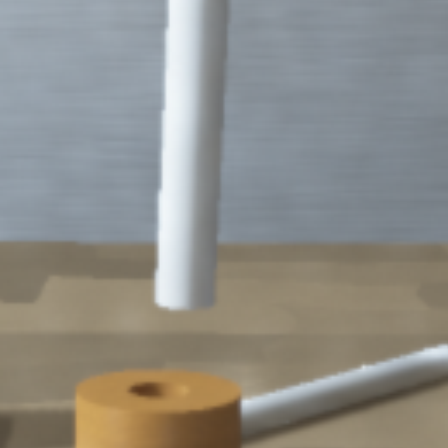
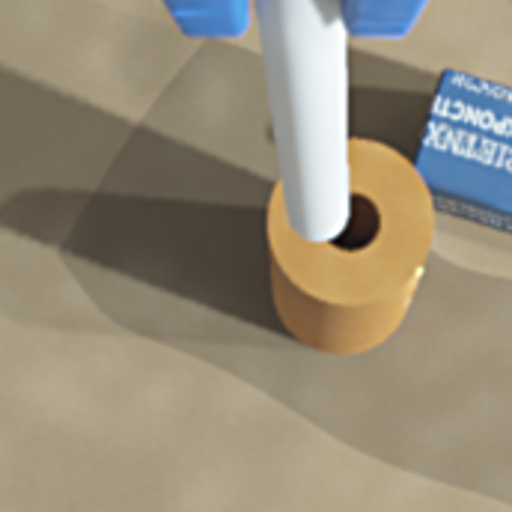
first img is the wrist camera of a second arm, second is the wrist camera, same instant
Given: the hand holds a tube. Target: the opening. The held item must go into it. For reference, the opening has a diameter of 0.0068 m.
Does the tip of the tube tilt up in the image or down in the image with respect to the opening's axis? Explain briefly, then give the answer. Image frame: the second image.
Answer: Tip at [316, 210]
50 mm back along its center line: [306, 83]
If it were straight, that would be at [322, 100]
The difference has a component of 16.3 px up in the image
At about 11.97 px/mm, that's 16.3 / 11.97 = 1.4 mm
Its tail end leans asin(1.4 / 50) = 2° that way, so its tip points down in the image
=> down

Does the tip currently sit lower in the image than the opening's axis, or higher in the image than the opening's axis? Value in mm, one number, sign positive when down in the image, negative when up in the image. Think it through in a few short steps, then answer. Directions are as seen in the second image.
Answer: Tip at [316, 210], opening at [351, 222]
Gap along the axis ≈ 9.4 mm
Pushed straight in, it lands at [315, 226]
Its miss has a component of 4.4 px down in the image
Scale that way ≈ 8.95 px/mm
Offset = 4.4 / 8.95 = 0.5 mm
=> 0.5
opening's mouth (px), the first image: [158, 390]
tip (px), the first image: [185, 302]
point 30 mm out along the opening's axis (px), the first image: [159, 122]
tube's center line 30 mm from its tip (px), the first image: [197, 34]
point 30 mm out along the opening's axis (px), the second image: [359, 166]
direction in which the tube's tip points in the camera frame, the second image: [0.03, 0.03, 1.00]
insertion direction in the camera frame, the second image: [0.00, 0.00, 1.00]
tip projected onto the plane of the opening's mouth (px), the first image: [184, 384]

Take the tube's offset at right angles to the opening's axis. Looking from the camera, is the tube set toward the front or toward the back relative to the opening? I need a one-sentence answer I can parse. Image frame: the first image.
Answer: It is set toward the back.

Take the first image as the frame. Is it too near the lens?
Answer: No
